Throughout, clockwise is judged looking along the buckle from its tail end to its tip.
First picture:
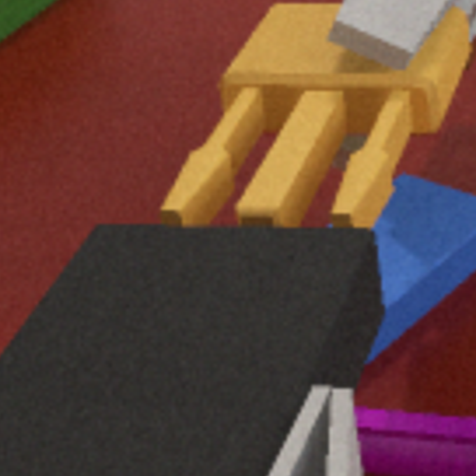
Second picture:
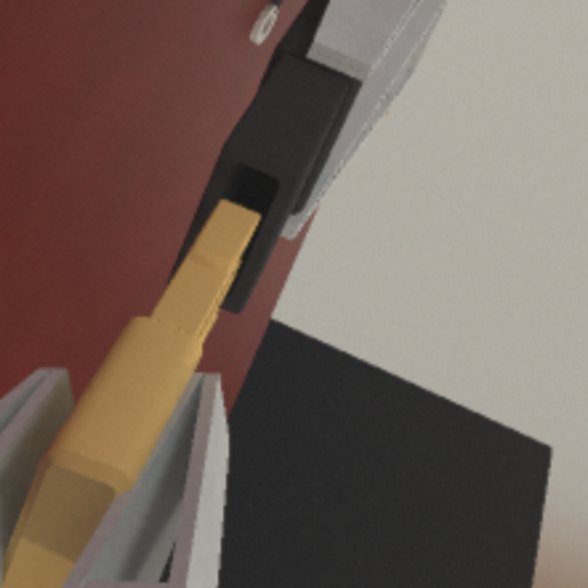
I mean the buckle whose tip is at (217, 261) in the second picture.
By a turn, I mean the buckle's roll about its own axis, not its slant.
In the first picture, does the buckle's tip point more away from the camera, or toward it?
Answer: Toward
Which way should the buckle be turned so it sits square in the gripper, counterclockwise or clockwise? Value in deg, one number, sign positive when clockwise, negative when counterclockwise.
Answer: -26
